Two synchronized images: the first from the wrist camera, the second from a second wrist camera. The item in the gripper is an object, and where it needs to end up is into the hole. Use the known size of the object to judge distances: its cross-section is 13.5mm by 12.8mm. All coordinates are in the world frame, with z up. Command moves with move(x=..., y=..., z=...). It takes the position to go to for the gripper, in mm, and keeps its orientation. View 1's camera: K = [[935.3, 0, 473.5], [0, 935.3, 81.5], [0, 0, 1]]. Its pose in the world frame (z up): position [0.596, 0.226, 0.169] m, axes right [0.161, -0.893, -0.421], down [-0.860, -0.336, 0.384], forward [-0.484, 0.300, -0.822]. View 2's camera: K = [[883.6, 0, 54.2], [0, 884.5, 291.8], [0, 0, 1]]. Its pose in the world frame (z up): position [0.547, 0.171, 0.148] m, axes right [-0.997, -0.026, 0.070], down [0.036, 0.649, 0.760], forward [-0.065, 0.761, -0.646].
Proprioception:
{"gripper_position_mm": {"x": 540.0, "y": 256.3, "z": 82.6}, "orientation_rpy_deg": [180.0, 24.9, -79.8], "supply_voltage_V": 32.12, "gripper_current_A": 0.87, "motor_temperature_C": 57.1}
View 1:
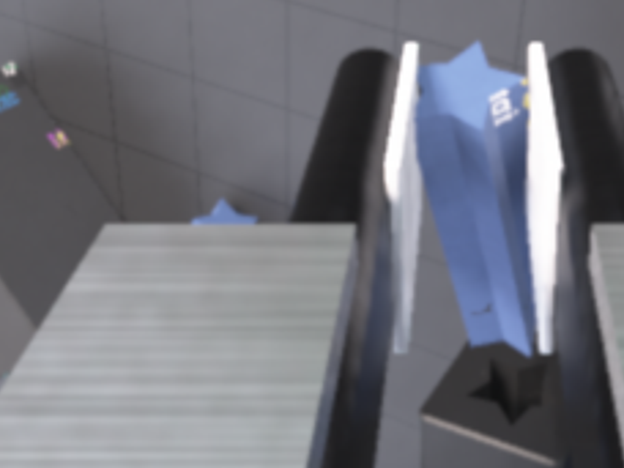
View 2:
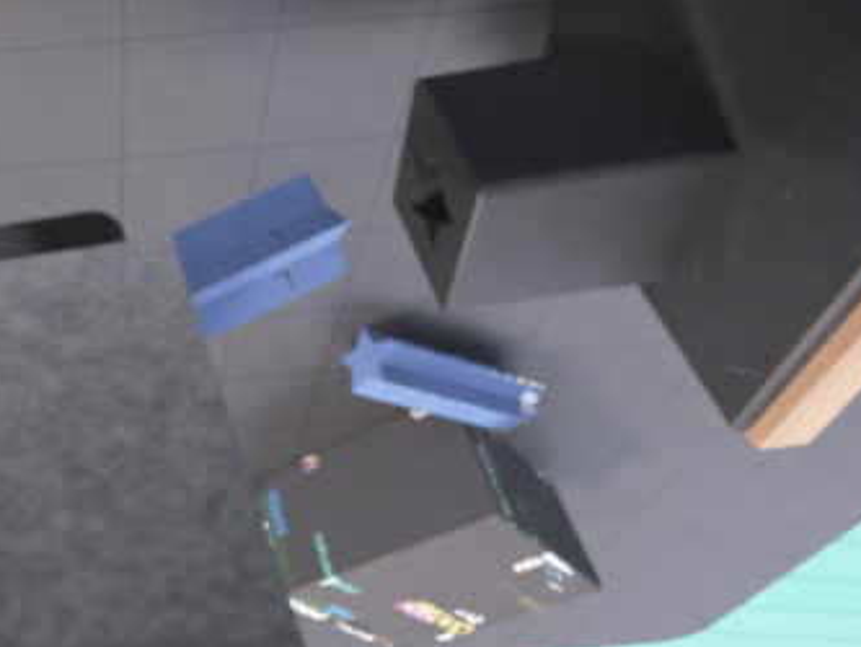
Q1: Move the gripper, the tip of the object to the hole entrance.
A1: move(x=526.5, y=253.3, z=81.8)
